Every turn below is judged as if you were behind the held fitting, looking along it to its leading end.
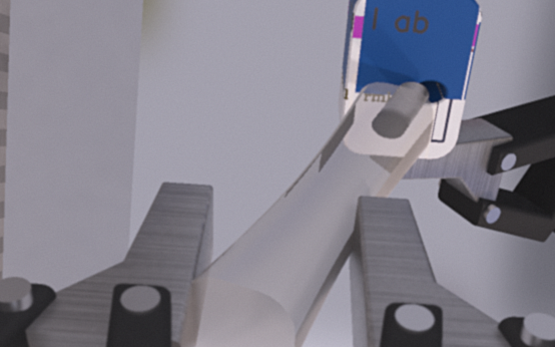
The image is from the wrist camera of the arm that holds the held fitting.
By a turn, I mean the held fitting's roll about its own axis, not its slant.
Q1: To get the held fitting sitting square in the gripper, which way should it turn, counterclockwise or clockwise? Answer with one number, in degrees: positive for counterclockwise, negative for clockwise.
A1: -1
